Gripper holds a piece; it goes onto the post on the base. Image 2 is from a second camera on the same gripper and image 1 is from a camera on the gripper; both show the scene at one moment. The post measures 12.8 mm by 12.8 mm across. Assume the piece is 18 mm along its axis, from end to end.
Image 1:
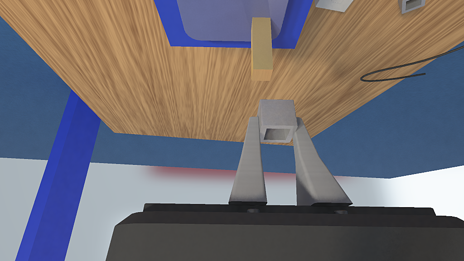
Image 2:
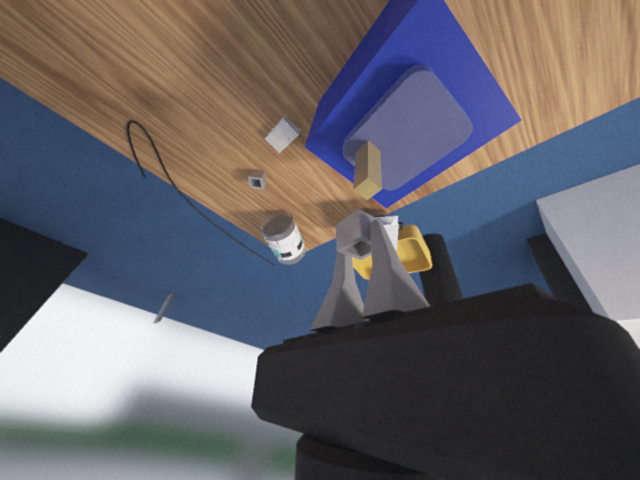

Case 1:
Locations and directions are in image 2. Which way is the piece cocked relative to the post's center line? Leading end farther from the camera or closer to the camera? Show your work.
If it were straight, the piece would be seen about 47° from end-on
It's seen about 55° from end-on
Its back end leans 55 - 47 = 8° farther from the camera, so its leading end points closer to the camera
Answer: closer
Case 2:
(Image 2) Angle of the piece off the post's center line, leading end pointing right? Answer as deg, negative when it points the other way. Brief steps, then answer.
Leading end at (358, 223)
10 mm back along its center line: (359, 237)
If it were straight, that would be at (357, 235)
The difference has a component of 2.0 px right
At about 1.75 px/mm, that's 2.0 / 1.75 = 1.1 mm
Its back end leans asin(1.1 / 10) = 6° that way, so its leading end points left
Answer: -6
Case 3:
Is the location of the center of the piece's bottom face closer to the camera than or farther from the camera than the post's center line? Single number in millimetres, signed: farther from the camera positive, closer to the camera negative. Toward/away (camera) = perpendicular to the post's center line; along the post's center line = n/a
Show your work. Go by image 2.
Image 2: leading end at (358, 223), post at (367, 189)
Image 1: leading end at (274, 109), post at (261, 75)
Let g be the gap along the axis, d the offset away from image 2's camera, and s the offset to the right in image 2
s ≈ -4.9 mm
In image 2 it looks 19.6 mm out along the axis: 0.64 g + 0.77 d + 0.02 s = 19.6
In image 1 it looks 21.0 mm out along the axis: 0.82 g - 0.34 d - 0.46 s = 21.0
Solving: g = 24.9 mm, d = 4.9 mm
Answer: 4.9
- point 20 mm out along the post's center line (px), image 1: (262, 102)
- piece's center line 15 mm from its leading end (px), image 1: (276, 129)
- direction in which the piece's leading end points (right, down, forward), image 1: [0.01, -0.86, 0.51]
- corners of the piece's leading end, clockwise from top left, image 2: (335, 225), (358, 208), (382, 221), (358, 235)
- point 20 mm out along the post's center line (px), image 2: (367, 211)
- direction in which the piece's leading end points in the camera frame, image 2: [0.01, -0.86, 0.51]
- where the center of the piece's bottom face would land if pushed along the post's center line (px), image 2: (359, 195)
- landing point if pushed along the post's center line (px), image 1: (272, 75)
